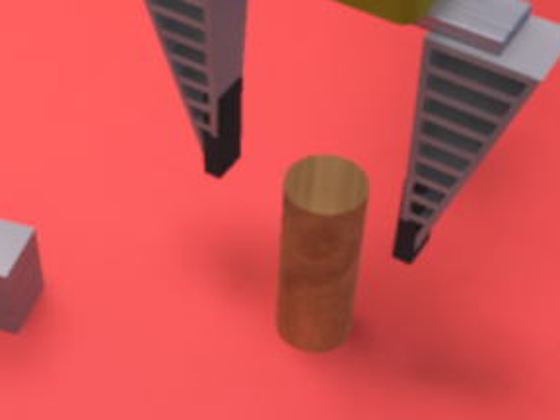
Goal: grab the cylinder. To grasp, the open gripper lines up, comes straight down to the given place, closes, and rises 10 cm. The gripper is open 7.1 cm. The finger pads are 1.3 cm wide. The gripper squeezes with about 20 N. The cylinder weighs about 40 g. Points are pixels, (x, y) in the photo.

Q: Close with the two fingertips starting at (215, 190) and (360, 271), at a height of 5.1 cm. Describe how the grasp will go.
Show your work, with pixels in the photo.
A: Way in: clear.
The fingers overlap it by 3.2 cm from their tips.
Width at the pads: 3.7 cm
Once gripped, the pads press on it head-on.
Weight: about 40 g
Center of mass: (319, 257), 0.3 cm horizontally from the middle of where it's gripped
The pads can hold that.
Answer: It's held firmly, and lifts cleanly.
